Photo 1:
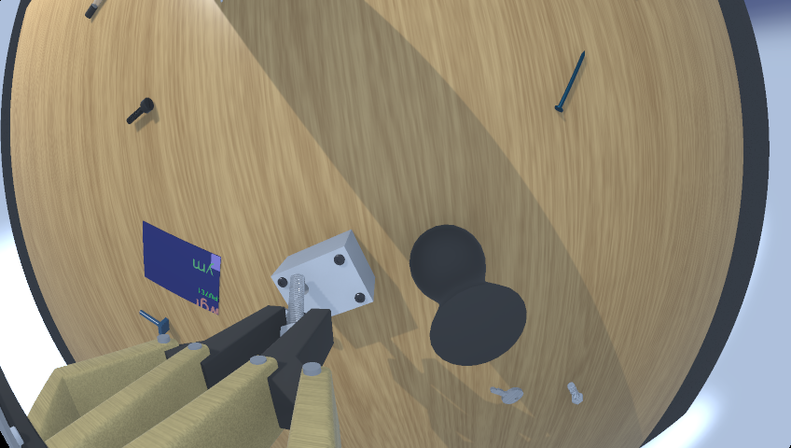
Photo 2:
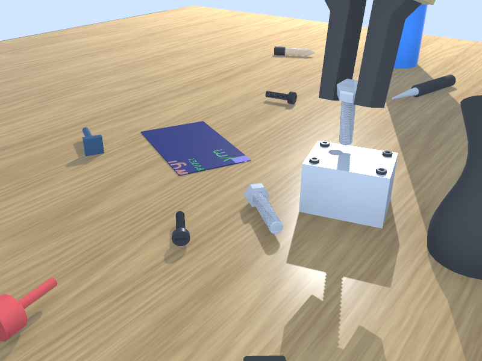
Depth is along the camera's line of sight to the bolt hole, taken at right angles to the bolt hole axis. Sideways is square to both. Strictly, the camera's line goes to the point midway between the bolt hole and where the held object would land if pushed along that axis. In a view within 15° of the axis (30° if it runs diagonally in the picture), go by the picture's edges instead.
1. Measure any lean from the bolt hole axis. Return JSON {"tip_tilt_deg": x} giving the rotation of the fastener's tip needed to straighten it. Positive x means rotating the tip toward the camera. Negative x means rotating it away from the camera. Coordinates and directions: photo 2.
{"tip_tilt_deg": 22}
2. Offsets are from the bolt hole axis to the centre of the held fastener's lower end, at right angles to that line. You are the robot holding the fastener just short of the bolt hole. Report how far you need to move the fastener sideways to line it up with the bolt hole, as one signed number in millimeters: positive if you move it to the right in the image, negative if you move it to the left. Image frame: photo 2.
-5 mm
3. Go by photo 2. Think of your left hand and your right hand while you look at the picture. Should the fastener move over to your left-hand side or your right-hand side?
It should move over to the left-hand side.
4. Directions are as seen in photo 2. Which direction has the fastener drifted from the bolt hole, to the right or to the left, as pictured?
It has drifted to the right.
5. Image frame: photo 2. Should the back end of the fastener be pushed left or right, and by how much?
Right, 2°
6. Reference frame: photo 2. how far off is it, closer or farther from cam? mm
farther, 7 mm
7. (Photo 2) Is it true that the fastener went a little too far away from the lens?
Yes
